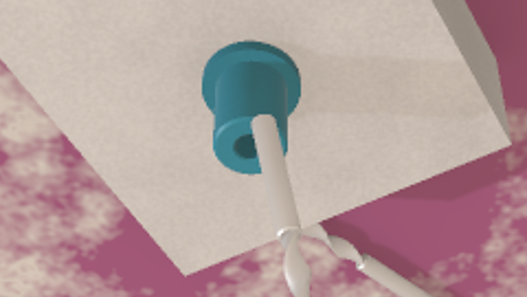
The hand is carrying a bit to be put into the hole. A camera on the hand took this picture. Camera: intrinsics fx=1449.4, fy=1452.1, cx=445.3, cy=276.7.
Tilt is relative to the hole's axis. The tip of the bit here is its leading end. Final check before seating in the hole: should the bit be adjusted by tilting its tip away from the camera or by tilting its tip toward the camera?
It should be adjusted by tilting its tip 3° away from the camera.

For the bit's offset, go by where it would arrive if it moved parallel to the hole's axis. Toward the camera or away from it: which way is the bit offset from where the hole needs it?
Toward

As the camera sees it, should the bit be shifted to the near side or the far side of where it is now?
the far side

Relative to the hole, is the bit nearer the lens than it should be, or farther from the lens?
Nearer

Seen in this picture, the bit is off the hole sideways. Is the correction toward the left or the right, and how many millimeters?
Toward the left, 1.7 mm

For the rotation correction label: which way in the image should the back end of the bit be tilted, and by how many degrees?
Left, 9°

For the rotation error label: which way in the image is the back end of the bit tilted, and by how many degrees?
Right, 9°

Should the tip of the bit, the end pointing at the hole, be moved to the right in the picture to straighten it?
Yes
